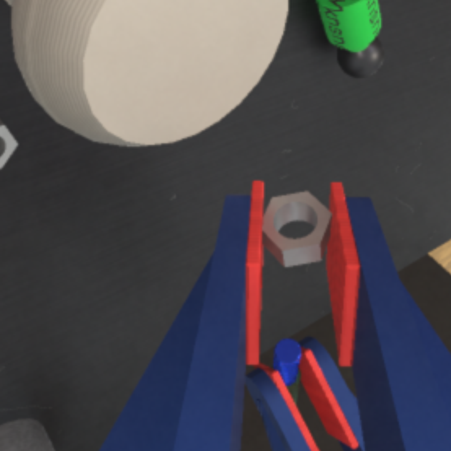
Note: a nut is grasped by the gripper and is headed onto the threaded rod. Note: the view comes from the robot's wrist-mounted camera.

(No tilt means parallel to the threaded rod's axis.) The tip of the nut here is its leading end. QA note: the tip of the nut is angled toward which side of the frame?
Right
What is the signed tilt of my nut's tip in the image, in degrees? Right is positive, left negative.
6°
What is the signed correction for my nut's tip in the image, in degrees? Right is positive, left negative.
-6°
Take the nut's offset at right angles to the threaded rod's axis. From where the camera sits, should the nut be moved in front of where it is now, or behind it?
in front
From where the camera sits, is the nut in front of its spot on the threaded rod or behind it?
behind
